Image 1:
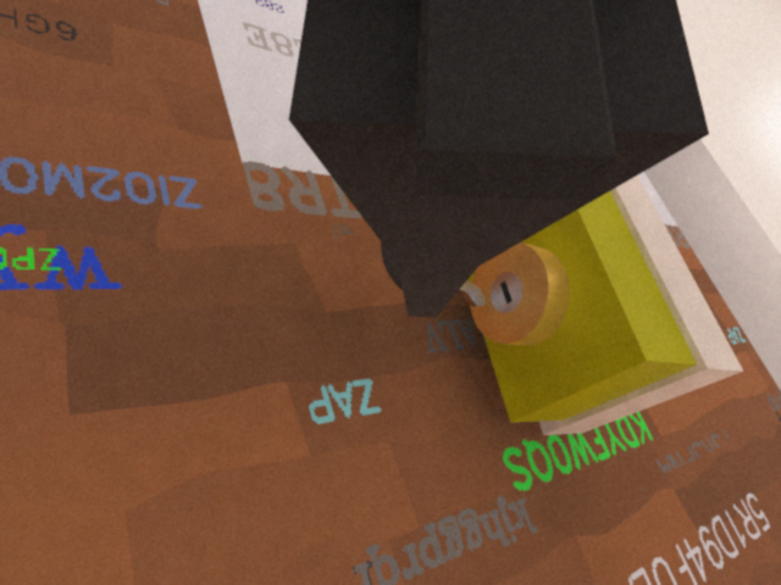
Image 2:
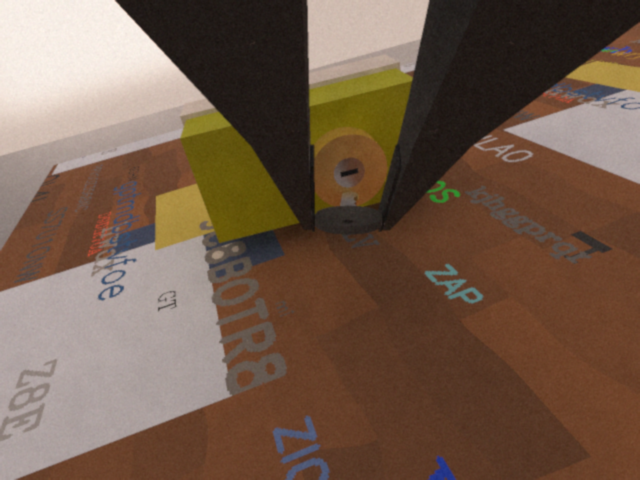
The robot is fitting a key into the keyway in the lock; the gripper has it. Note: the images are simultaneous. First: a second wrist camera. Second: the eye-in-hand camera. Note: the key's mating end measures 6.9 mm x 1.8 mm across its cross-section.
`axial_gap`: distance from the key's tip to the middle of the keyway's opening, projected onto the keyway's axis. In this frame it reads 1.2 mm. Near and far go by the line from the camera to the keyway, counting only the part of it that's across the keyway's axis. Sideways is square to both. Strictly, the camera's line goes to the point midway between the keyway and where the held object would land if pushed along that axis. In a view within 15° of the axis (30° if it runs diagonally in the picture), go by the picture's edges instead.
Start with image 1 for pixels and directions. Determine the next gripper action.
Swing the key's back end 18 degrees down in the image and 3 degrees away from the camera, pivoting on its tip. Roll it 11 degrees counterclockwise, as seen from its back end. Shift the key 4 mm up in the image and 8 mm toward the camera. Then slide it straight in.
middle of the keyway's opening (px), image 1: (506, 292)
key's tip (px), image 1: (483, 302)
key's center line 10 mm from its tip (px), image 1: (464, 289)
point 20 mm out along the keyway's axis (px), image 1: (458, 284)
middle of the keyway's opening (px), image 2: (349, 172)
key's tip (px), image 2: (351, 193)
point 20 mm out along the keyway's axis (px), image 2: (361, 193)
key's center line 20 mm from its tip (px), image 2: (349, 207)
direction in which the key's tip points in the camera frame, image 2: [0.11, -0.35, 0.93]
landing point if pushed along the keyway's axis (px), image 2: (350, 192)
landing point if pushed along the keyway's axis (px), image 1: (485, 302)
